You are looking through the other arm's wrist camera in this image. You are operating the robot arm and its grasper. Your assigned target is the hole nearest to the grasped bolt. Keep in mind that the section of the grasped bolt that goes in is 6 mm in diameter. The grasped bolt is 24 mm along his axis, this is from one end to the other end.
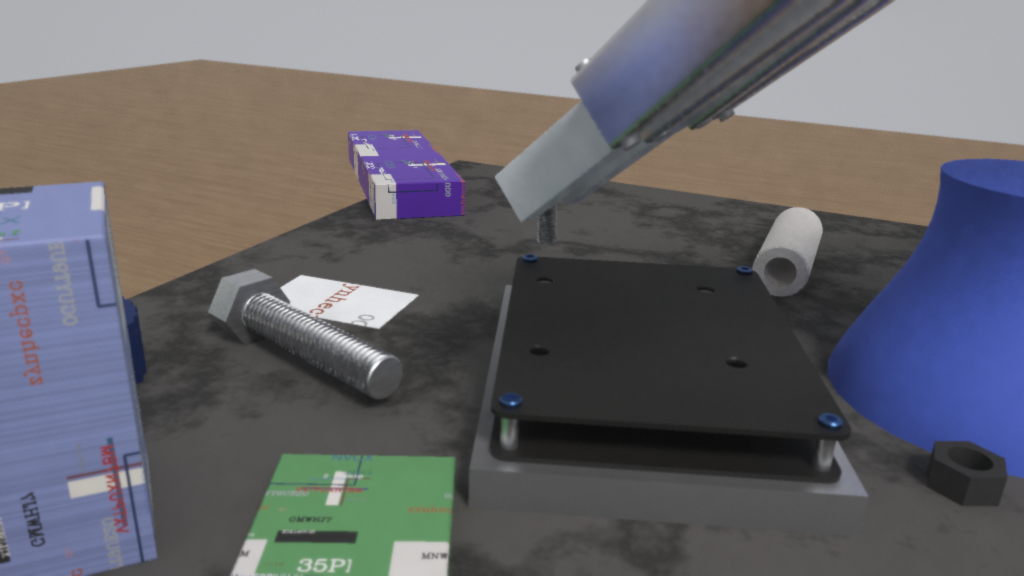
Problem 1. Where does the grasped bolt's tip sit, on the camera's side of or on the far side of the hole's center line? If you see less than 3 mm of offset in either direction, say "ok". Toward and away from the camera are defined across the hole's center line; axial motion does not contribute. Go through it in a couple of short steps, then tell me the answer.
Lower end at (546, 240), hole at (539, 350)
Gap along the axis ≈ 36.6 mm
Pushed straight in, it lands at (540, 349)
Its miss has a component of 0.9 px away from the camera
Scale that way ≈ 1.39 px/mm
Offset = 0.9 / 1.39 = 0.6 mm
So: ok
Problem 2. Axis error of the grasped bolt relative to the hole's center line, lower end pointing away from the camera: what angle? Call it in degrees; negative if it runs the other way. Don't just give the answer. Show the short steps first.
If it were straight, the grasped bolt would be seen about 71° from end-on
It's seen about 67° from end-on
Its upper end leans 71 - 67 = 4° towards the camera, so its lower end points away from the camera
So: +4
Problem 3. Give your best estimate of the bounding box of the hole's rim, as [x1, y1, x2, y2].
[529, 345, 549, 354]
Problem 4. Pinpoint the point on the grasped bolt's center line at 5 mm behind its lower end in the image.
(546, 225)
